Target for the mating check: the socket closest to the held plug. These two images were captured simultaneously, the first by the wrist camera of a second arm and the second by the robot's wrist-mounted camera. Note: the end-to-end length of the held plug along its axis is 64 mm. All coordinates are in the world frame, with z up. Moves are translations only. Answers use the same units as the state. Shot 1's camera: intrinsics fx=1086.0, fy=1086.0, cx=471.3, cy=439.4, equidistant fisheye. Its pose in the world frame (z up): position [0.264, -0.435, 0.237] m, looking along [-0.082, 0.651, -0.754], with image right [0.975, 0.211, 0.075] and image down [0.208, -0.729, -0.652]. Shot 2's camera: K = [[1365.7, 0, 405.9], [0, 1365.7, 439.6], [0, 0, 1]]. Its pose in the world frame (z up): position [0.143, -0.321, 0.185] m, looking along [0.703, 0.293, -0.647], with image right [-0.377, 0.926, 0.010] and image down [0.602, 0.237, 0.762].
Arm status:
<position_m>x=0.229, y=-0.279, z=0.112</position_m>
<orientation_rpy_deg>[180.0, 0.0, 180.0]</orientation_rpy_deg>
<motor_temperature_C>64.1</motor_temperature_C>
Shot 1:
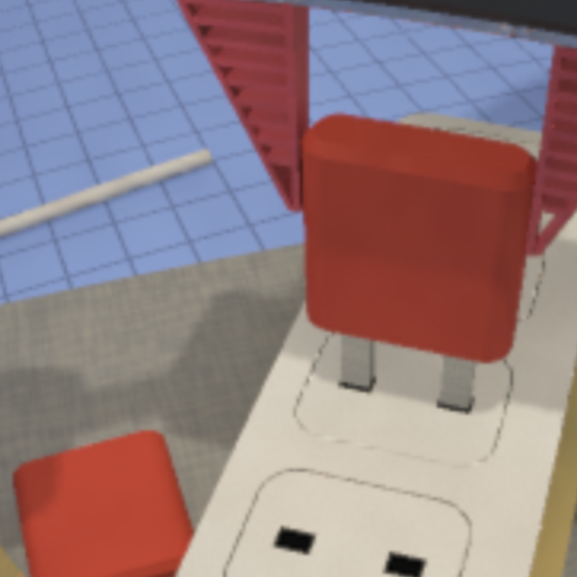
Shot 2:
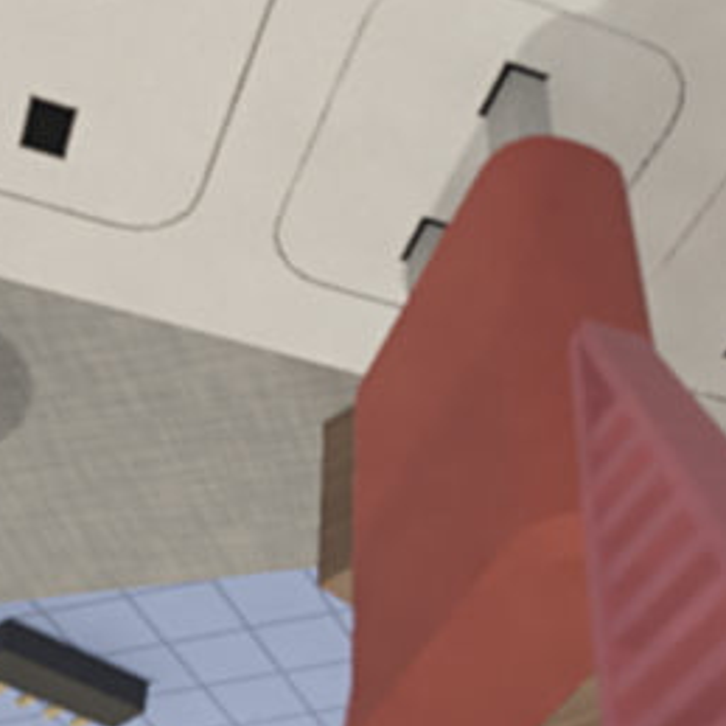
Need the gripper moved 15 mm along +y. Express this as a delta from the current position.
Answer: x=0.000, y=0.015, z=0.000
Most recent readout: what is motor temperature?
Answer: 64.1 C
